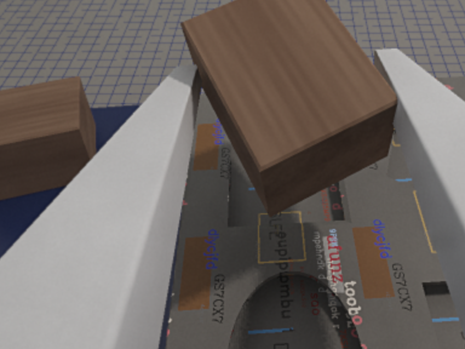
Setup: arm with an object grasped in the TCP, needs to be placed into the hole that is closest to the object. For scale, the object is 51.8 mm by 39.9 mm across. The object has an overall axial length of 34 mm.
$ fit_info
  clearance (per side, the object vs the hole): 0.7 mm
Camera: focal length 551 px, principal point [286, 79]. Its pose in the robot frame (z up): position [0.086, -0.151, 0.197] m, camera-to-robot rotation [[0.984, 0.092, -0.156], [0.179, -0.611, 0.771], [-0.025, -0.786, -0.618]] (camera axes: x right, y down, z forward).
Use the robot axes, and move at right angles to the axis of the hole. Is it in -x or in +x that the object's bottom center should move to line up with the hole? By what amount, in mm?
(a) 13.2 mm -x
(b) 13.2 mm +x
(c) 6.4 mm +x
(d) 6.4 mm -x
d
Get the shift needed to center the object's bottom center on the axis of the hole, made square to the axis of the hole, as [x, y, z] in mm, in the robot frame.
[-6.4, 15.8, 0.0]
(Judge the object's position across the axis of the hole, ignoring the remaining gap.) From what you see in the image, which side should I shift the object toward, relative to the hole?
The left
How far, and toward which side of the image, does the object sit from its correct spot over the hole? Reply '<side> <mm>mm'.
right 3.0mm
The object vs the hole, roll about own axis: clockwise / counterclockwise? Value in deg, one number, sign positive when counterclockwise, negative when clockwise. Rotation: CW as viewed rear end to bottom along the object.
24
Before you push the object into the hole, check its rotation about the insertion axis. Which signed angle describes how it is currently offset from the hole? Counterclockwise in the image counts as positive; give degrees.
+24°
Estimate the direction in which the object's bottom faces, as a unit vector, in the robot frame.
[-0.04, 0.32, -0.95]
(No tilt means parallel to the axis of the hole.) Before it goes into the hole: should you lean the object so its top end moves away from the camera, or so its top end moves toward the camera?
away
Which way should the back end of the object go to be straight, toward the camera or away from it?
Away from the camera, by 19°.
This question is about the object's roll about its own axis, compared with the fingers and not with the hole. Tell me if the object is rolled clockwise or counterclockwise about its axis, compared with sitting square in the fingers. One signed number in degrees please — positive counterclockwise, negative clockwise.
24
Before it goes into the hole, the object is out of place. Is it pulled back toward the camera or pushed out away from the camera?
Pulled back
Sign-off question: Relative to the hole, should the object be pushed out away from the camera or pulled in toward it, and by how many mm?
Out away from the camera, 16.8 mm
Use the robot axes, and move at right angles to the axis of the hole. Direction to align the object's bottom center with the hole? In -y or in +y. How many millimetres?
15.8 mm +y
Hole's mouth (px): [282, 165]
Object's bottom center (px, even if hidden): [289, 119]
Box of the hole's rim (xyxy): [227, 116, 345, 225]
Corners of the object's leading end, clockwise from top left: [203, 86], [304, 40], [384, 156], [271, 215]
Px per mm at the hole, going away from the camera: 1.9
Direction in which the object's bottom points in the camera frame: [0.05, 0.54, 0.84]
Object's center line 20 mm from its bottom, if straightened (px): [288, 69]
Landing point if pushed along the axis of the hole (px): [291, 199]
